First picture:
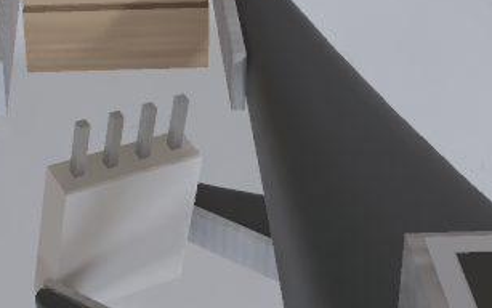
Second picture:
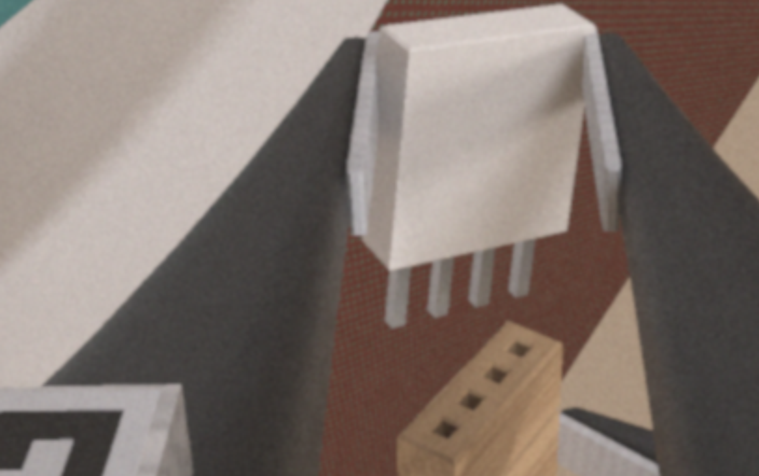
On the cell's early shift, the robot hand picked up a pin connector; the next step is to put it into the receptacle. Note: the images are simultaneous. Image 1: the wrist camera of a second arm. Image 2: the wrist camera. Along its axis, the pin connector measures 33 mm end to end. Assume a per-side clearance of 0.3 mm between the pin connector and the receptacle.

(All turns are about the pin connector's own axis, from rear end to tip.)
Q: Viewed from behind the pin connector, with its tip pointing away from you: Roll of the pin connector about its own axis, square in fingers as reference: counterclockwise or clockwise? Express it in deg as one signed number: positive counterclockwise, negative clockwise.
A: 31

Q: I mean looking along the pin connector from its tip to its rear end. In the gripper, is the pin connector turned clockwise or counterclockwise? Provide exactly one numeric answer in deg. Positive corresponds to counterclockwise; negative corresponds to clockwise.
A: -31
